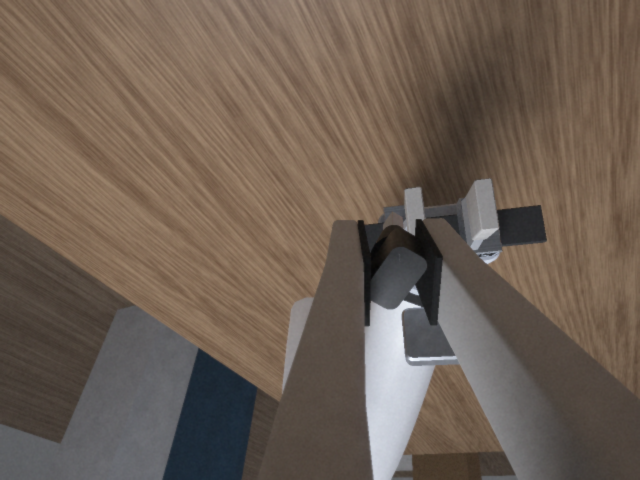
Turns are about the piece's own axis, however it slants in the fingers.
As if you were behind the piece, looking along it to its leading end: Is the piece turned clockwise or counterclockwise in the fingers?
Clockwise
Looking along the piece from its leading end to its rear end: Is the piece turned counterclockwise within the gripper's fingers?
Yes
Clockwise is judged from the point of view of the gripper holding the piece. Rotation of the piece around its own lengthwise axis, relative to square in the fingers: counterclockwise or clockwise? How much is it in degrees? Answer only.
Clockwise, 30 degrees
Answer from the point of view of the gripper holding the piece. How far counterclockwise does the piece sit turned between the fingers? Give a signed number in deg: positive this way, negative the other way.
-30
